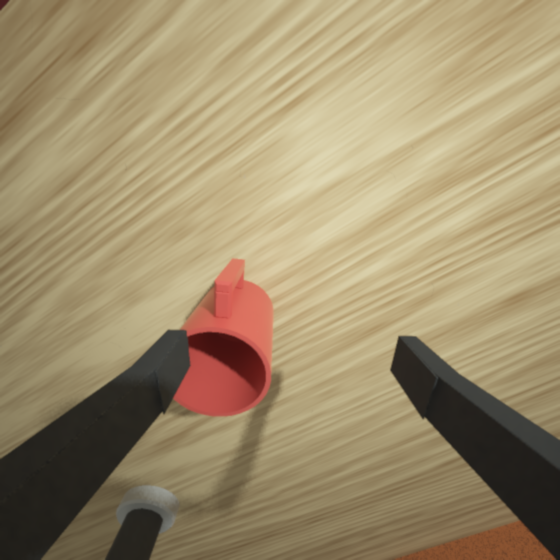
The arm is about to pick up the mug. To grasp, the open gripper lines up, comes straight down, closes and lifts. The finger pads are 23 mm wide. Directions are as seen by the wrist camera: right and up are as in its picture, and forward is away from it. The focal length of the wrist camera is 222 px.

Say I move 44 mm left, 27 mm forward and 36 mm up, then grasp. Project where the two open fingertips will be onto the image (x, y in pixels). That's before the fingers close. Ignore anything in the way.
[138, 280] and [306, 286]

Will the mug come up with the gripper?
No

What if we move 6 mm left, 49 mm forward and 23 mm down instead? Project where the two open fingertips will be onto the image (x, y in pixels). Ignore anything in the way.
[207, 358] and [353, 362]

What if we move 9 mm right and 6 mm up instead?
[205, 336] and [410, 342]

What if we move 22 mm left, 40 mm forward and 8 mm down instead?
[180, 342] and [334, 346]

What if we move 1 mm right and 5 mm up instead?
[190, 338] and [395, 343]
